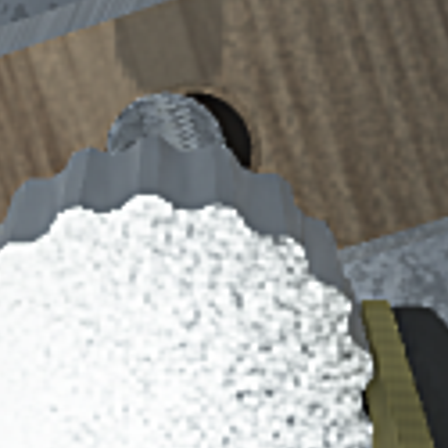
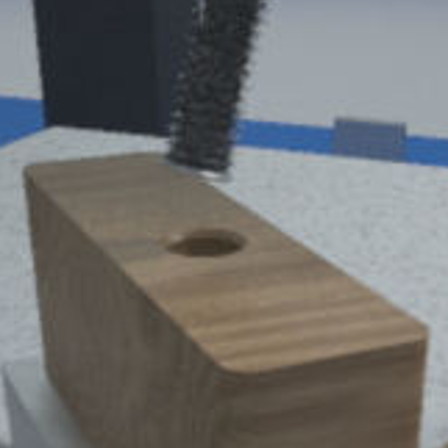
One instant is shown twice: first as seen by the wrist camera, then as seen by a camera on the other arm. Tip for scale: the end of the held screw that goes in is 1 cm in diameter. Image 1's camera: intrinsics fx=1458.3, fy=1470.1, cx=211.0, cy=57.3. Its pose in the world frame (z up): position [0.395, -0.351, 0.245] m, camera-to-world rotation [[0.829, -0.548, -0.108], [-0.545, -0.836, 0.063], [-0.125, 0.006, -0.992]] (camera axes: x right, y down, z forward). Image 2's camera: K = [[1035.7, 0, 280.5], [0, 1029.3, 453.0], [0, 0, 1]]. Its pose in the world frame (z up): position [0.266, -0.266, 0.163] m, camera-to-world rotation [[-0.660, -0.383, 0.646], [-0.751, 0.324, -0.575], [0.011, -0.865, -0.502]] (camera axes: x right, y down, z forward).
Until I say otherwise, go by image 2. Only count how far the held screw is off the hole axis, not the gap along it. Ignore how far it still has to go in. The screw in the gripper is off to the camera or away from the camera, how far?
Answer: To the camera, 1.0 mm.
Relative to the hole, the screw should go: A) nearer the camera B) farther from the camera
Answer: B
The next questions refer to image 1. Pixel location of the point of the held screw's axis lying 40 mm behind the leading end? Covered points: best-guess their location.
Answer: (154, 383)
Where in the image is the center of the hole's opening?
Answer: (193, 150)
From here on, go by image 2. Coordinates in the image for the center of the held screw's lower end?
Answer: (195, 172)
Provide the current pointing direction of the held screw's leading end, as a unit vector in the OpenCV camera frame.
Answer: [-0.25, 0.91, 0.33]
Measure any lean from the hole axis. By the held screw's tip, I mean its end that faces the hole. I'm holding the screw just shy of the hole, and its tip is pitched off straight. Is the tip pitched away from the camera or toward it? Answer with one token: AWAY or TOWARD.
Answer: TOWARD
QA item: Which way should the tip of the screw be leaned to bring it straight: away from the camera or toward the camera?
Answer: The tip should be leaned 9° away from the camera.
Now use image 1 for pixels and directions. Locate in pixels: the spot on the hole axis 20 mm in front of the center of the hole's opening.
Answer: (156, 169)
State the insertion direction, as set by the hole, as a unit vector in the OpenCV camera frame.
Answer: [0.12, -0.01, 0.99]
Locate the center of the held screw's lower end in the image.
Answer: (165, 148)
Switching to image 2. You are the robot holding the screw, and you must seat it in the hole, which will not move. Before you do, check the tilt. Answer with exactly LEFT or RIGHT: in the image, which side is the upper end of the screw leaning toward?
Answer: RIGHT
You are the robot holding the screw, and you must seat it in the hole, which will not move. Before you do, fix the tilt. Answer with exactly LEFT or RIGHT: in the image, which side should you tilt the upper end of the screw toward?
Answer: LEFT
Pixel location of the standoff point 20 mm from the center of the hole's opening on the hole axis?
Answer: (199, 90)
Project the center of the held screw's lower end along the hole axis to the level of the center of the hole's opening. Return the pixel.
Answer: (197, 245)
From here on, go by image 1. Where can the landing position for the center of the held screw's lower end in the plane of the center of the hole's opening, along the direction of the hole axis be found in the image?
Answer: (183, 140)
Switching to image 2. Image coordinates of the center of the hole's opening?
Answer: (203, 242)
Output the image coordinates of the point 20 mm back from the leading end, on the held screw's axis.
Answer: (230, 12)
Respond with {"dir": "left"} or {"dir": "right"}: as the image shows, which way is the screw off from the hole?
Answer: {"dir": "left"}
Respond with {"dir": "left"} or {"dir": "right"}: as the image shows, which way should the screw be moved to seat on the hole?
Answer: {"dir": "right"}
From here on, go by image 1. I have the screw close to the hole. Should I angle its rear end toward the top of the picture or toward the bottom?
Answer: Top
